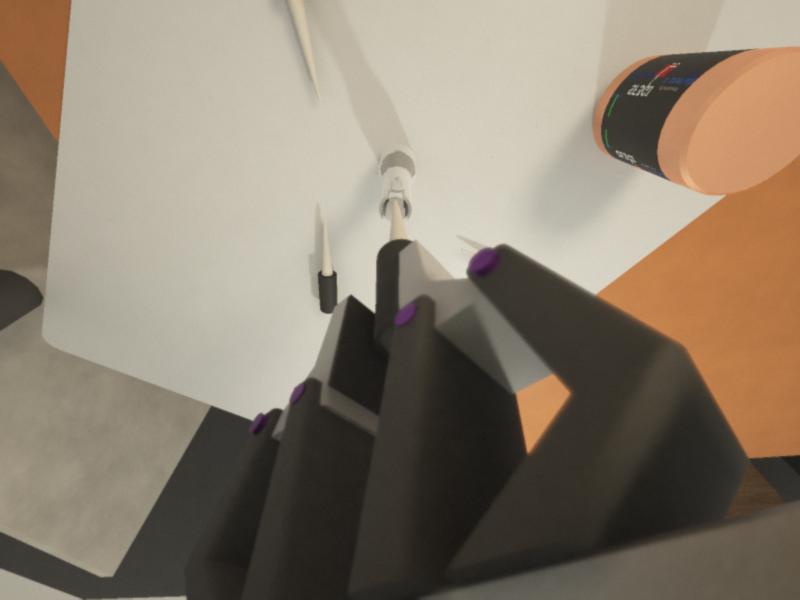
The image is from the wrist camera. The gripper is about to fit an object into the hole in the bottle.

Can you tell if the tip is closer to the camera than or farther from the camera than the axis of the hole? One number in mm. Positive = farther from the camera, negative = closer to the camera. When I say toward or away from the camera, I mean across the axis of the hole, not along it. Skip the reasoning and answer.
-4.9
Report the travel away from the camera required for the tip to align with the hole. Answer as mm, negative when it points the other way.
4.9
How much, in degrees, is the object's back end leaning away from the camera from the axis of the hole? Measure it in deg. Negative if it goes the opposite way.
2.8
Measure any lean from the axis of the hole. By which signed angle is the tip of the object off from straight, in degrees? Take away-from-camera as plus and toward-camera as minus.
-2.8°
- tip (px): (395, 202)
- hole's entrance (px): (395, 209)
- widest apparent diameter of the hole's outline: 26 px
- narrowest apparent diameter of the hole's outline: 26 px
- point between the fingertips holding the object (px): (400, 300)
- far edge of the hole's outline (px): (394, 222)
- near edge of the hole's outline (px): (396, 196)
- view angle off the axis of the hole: 19.9°
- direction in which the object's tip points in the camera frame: [-0.05, -0.62, 0.78]
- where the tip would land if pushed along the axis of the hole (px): (395, 200)
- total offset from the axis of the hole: 4.9 mm
